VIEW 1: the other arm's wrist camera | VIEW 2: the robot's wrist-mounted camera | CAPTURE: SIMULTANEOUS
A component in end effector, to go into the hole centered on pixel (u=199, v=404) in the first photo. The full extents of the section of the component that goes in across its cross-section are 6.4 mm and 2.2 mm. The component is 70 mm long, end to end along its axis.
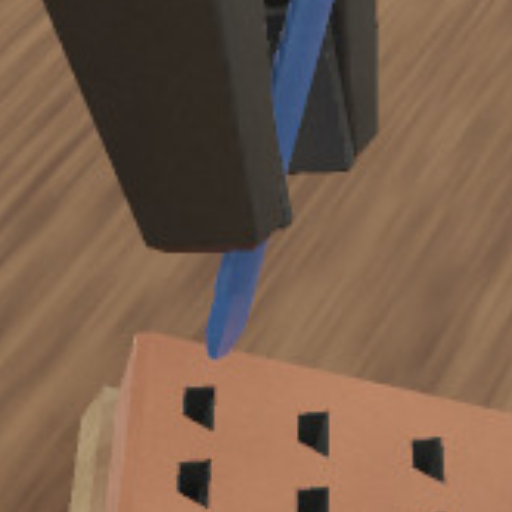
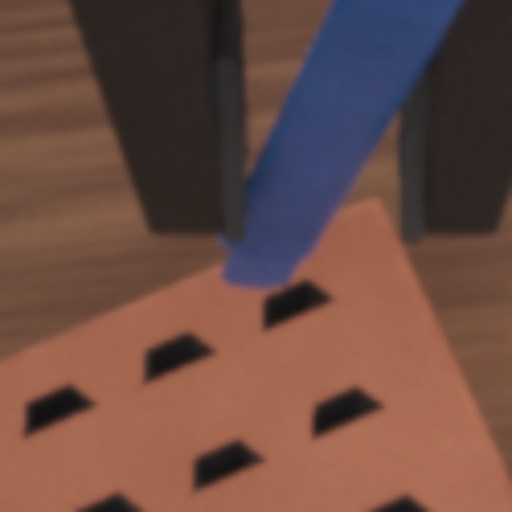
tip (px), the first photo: [216, 356]
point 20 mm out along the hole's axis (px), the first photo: [251, 242]
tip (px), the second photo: [246, 282]
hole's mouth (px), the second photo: [292, 302]
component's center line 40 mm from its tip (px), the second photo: [392, 11]
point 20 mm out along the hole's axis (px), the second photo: [287, 221]
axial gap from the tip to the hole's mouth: 9.1 mm
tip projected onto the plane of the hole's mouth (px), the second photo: [250, 315]
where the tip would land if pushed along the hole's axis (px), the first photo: [193, 428]

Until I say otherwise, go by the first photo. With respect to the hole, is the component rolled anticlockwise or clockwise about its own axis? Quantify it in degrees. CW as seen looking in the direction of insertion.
clockwise, 24°

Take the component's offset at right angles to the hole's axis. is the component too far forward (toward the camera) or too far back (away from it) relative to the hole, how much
too far forward, 4.3 mm

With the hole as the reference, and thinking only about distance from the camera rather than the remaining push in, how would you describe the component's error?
Closer to the camera than the target

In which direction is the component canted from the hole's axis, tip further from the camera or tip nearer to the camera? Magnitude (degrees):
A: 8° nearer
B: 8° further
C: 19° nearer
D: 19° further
C

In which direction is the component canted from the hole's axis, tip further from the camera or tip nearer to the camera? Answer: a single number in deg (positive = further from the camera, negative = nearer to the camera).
-19
